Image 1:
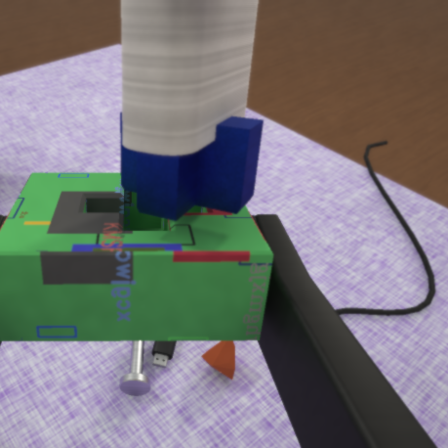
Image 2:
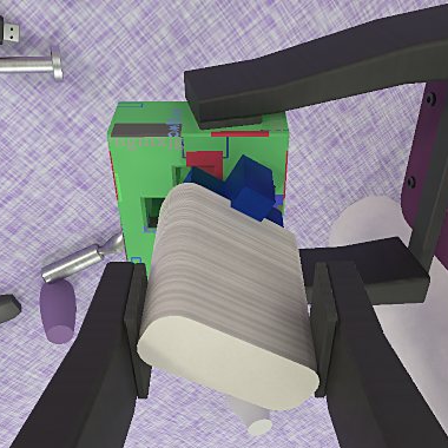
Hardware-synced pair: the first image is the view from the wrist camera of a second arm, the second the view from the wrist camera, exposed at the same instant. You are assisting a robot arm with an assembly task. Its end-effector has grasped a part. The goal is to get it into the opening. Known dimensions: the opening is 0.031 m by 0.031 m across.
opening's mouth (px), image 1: (145, 202)
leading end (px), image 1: (185, 195)
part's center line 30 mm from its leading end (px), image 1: (193, 54)
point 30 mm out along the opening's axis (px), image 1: (146, 78)
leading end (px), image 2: (230, 199)
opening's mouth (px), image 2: (196, 214)
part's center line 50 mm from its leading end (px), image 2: (230, 321)
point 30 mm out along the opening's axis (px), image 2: (191, 277)
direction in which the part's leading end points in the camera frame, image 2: [-0.01, -0.66, 0.75]
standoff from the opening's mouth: 6 mm
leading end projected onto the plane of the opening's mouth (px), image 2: (230, 189)
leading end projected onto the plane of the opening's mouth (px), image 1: (183, 219)

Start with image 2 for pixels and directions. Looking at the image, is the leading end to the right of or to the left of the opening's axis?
right

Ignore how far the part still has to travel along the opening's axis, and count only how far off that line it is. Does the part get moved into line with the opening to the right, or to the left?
left

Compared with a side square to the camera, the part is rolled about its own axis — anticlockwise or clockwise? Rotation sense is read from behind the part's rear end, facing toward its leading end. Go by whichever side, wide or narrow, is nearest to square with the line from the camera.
clockwise

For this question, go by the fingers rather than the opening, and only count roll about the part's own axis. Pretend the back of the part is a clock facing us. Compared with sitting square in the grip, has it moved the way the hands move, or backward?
It has moved the way the hands move, 30.6°.

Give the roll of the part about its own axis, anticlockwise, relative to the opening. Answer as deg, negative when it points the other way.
-30.6

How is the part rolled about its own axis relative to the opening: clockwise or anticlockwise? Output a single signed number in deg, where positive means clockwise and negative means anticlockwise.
30.6

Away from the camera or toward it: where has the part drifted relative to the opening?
Toward it

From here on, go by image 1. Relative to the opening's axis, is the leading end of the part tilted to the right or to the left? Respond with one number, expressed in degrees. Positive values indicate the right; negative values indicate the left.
0.0

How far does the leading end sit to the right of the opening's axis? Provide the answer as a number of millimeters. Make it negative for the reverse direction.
10

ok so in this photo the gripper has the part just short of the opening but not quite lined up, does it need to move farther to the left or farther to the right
farther to the left
